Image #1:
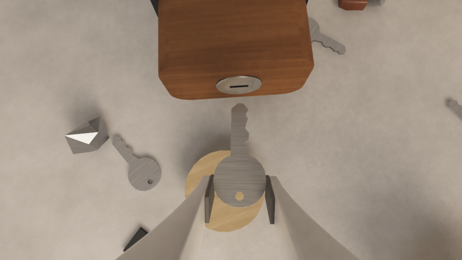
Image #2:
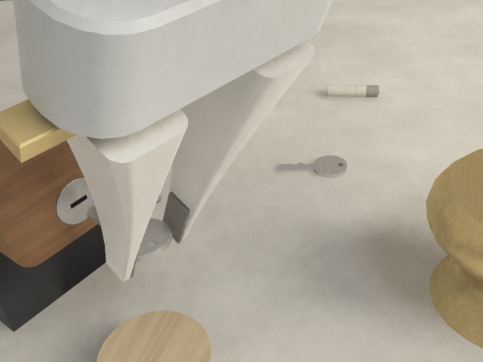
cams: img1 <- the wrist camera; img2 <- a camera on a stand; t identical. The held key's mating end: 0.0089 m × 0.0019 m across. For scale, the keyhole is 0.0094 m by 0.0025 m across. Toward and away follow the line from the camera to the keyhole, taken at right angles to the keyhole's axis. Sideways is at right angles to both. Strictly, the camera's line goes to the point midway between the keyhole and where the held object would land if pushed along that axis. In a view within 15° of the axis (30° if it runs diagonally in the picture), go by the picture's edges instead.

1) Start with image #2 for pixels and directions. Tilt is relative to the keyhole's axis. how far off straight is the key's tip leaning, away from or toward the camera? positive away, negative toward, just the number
+6°
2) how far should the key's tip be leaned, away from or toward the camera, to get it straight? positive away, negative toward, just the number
-6°
